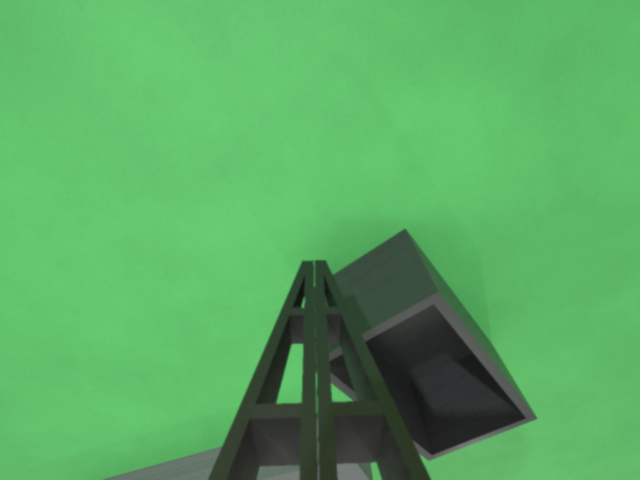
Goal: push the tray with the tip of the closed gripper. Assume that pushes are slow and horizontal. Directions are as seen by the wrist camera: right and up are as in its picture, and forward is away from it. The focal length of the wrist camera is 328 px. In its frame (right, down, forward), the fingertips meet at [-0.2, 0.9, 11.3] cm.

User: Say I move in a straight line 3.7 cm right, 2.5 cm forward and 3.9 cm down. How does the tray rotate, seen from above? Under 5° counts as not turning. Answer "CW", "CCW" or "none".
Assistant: none

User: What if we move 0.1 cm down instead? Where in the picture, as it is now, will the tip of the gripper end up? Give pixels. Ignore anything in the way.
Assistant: [314, 270]

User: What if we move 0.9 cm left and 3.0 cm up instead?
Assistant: [288, 179]

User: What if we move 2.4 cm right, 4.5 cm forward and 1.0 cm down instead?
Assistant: [365, 279]

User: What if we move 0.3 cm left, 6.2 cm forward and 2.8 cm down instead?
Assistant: [310, 309]

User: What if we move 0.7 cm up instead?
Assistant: [314, 245]

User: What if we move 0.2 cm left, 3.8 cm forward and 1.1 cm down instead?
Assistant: [311, 282]

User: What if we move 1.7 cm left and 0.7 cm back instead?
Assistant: [260, 268]
